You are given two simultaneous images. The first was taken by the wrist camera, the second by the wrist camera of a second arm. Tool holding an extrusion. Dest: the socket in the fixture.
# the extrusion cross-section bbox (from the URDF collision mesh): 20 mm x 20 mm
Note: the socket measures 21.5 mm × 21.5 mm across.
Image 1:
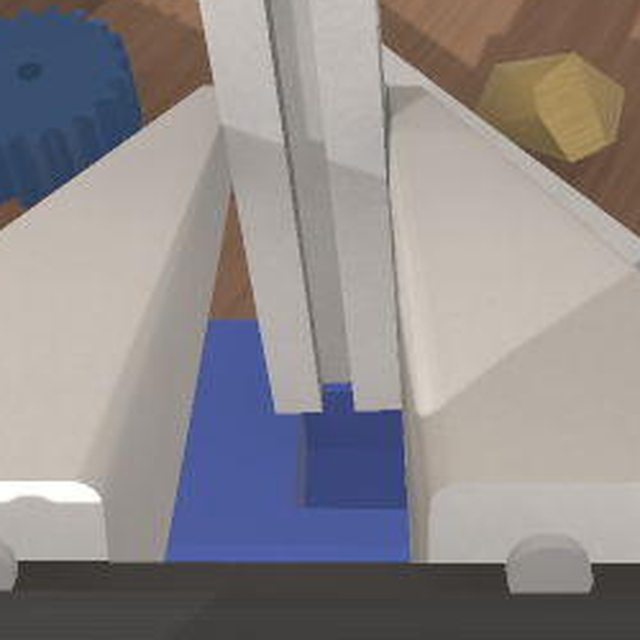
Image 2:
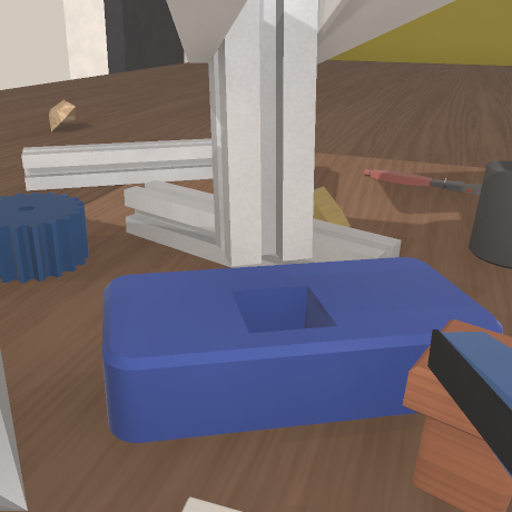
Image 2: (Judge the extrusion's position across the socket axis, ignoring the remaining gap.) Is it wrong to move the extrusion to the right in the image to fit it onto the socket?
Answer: No
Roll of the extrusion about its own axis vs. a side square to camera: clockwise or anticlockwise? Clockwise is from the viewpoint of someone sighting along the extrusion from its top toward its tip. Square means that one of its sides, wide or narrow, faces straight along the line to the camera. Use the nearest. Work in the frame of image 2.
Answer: Anticlockwise
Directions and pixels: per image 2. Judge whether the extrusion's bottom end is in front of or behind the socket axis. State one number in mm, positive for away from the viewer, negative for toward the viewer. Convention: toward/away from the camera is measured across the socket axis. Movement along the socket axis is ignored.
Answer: 7.8
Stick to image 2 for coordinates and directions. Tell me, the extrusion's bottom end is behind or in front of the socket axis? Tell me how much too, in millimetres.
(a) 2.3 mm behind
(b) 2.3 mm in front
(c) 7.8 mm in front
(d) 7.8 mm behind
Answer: d
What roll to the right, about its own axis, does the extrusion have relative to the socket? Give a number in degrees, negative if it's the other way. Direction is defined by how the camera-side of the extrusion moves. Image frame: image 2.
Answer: 1.0
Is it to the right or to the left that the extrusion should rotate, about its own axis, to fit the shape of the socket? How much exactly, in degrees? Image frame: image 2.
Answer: 1.0° left
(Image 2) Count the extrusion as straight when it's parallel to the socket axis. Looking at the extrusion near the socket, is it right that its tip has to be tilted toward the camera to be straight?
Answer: No
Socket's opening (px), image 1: [361, 448]
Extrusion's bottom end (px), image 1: [339, 360]
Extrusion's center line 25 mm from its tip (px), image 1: [326, 258]
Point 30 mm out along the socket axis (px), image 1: [356, 348]
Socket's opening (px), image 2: [281, 307]
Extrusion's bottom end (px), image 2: [261, 249]
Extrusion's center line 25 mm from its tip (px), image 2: [260, 151]
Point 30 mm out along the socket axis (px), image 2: [289, 192]
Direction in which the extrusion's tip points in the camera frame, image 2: [0.05, 0.94, 0.35]
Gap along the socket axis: 12.3 mm
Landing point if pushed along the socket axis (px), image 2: [259, 291]
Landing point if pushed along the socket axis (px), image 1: [342, 399]
